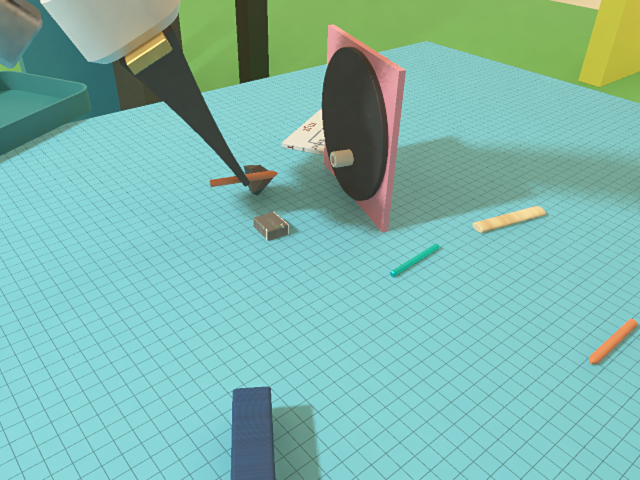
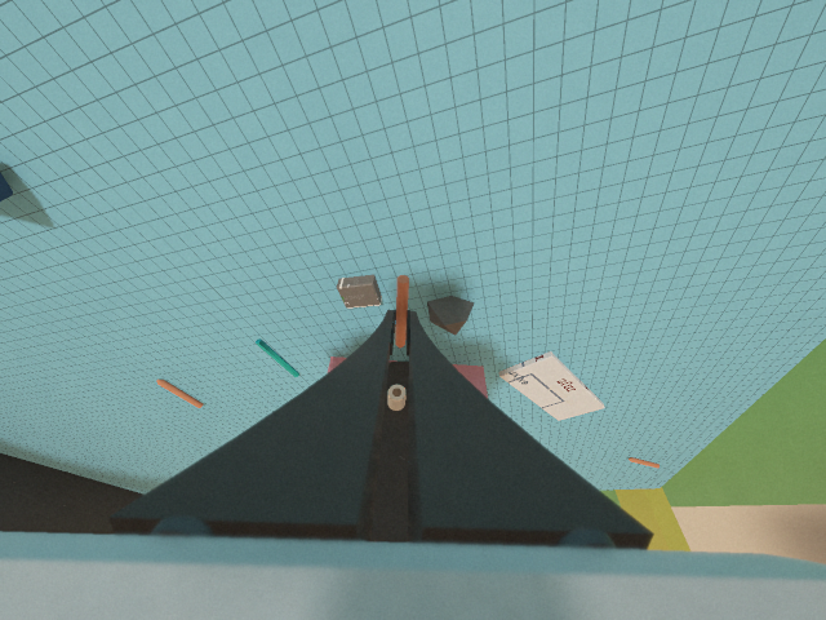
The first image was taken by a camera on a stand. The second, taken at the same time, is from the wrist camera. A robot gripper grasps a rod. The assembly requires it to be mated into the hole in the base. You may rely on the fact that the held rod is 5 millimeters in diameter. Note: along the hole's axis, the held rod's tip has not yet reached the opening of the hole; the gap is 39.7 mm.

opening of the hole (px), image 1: [332, 159]
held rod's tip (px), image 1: [277, 173]
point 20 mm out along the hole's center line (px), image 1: [305, 163]
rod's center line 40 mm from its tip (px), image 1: [218, 182]
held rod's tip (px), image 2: [400, 346]
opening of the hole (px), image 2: [397, 392]
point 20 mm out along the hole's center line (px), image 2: [398, 374]
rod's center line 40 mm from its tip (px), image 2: [402, 288]
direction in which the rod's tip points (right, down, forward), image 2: [-0.06, 0.68, 0.73]
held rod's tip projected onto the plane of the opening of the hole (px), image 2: [398, 386]
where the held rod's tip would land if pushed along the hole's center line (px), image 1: [332, 165]
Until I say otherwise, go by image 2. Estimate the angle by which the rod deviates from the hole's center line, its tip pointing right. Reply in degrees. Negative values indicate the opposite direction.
0
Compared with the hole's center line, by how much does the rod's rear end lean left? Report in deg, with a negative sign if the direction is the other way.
0
